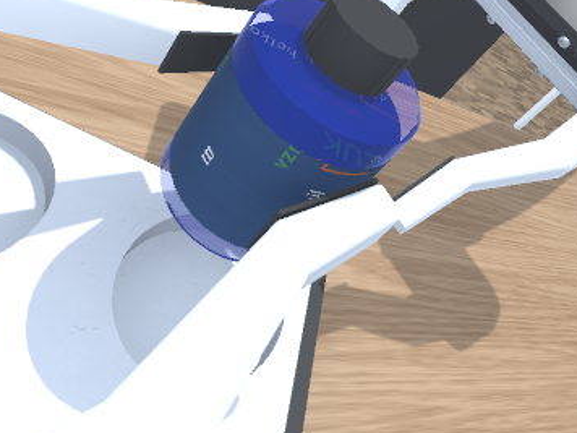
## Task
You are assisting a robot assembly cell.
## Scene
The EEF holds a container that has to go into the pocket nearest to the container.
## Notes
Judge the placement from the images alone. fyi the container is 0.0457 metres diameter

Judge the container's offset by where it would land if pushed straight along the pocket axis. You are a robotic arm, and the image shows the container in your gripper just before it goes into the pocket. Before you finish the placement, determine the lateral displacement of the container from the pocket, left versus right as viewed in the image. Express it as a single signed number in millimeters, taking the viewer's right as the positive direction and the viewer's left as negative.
-10.6 mm
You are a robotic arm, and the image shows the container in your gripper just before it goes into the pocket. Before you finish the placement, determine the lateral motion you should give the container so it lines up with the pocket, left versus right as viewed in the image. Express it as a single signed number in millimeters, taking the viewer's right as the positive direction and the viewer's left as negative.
+10.6 mm
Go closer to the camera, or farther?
Closer.
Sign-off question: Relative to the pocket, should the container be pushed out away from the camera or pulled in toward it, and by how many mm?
In toward the camera, 10.5 mm
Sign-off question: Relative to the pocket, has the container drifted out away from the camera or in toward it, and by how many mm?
Out away from the camera, 10.5 mm
